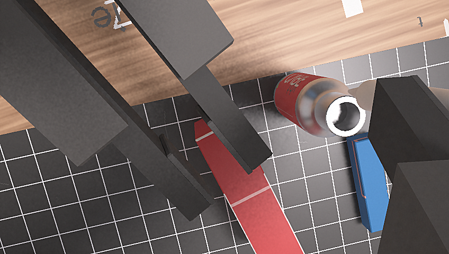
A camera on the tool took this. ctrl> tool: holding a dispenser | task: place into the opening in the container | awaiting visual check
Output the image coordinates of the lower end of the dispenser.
(349,91)

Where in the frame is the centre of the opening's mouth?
(346,116)

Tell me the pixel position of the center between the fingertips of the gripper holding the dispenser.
(433,103)

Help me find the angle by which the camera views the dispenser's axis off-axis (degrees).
27°

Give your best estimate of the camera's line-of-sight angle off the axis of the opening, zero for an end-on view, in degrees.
23°

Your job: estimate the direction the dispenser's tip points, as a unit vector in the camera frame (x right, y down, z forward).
[-0.18, -0.18, 0.97]

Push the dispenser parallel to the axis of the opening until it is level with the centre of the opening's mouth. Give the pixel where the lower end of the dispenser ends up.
(339,88)

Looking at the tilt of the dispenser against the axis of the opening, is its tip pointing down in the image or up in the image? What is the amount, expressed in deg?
Down, 2°

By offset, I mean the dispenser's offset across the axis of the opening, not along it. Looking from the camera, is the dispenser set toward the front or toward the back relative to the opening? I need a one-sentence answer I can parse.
It is set toward the front.

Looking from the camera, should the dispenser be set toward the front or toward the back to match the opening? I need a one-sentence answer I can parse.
It should be set toward the back.

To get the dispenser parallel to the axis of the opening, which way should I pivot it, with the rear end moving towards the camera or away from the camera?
Towards
